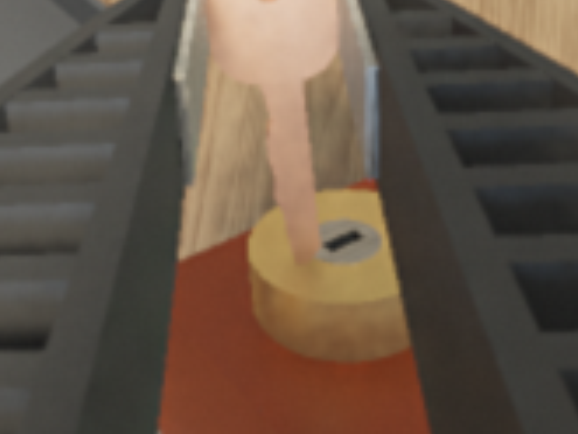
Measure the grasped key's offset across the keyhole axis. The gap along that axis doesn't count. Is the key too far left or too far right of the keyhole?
left
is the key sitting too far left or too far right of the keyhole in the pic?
too far left
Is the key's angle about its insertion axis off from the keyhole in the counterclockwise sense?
No.
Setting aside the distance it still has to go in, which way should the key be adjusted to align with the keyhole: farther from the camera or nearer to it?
Farther
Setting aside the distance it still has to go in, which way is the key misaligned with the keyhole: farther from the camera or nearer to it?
Nearer
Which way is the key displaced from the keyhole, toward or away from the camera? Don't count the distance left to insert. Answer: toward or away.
toward
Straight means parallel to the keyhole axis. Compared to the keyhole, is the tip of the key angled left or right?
Right.
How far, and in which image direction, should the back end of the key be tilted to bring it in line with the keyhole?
2.6° to the right
